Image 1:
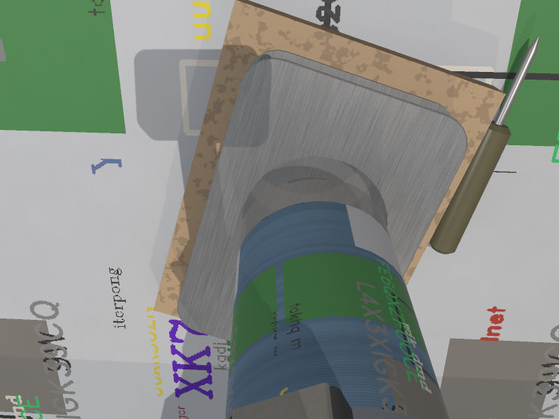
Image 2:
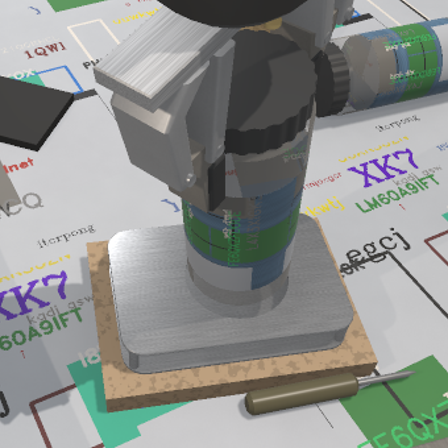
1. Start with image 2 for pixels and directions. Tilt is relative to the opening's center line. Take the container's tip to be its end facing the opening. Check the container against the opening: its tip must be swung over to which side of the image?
Left
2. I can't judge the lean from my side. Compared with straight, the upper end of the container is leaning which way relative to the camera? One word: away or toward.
toward
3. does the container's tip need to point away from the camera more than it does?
no
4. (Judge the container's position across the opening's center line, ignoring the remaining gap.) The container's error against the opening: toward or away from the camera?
Away
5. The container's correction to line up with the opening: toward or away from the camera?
Toward
